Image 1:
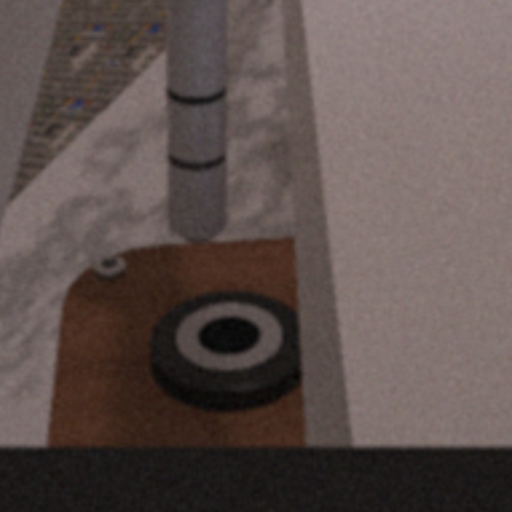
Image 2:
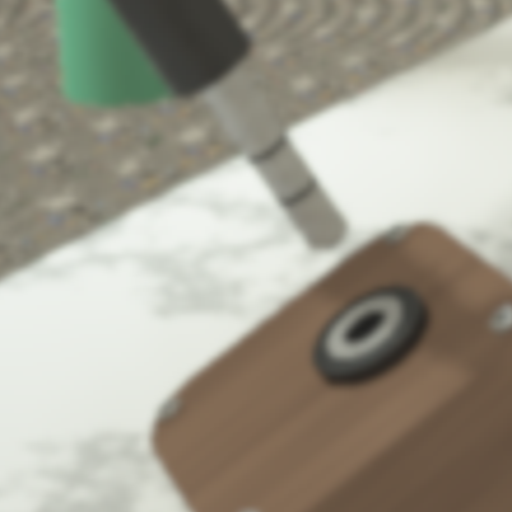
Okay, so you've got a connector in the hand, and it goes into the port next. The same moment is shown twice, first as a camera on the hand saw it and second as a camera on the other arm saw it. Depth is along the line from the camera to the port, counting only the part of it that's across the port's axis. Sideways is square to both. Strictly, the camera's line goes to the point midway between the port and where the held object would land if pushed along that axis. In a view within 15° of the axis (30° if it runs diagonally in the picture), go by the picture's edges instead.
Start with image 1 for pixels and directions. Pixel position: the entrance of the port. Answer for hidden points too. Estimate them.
(229, 335)

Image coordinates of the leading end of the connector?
(197, 230)

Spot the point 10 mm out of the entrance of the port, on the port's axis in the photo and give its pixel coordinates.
(226, 255)

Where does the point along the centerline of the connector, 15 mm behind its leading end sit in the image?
(196, 104)

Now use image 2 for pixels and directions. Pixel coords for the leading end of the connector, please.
(332, 240)

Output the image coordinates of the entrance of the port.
(364, 327)

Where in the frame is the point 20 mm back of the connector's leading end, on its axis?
(253, 126)

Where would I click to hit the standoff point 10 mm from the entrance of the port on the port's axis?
(327, 273)

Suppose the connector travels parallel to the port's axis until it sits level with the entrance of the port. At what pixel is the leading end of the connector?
(381, 313)

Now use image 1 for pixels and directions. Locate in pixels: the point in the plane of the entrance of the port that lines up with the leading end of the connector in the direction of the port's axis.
(201, 338)

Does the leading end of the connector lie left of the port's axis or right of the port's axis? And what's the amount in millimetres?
3 mm left
